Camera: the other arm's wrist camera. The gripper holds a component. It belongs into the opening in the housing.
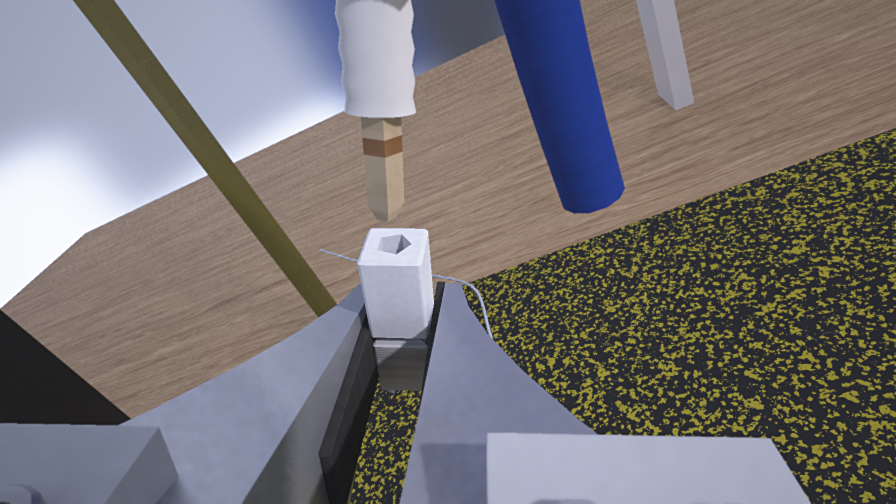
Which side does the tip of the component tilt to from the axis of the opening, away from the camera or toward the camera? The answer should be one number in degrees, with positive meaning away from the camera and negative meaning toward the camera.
-6
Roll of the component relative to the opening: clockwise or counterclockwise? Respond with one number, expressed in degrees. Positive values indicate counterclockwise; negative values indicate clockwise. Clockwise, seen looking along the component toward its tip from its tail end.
+1
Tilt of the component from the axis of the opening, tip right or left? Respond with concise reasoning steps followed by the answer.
Tip at (386, 217)
20 mm back along its center line: (373, 3)
If it were straight, that would be at (357, 8)
The difference has a component of 16.8 px right
At about 12.22 px/mm, that's 16.8 / 12.22 = 1.4 mm
Its tail end leans asin(1.4 / 20) = 4° that way, so its tip points left
Final answer: Left
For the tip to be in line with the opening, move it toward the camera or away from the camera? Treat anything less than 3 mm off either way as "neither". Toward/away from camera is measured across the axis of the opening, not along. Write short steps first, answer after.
Tip at (386, 217), opening at (393, 243)
Gap along the axis ≈ 6.5 mm
Pushed straight in, it lands at (393, 266)
Its miss has a component of 22.6 px toward the camera
Scale that way ≈ 5.18 px/mm
Offset = 22.6 / 5.18 = 4.4 mm
Final answer: Away
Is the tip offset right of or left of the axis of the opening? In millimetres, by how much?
0.4 mm left
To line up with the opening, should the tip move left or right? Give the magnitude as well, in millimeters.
0.4 mm right
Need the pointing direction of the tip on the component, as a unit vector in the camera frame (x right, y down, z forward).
[-0.01, 0.86, 0.50]
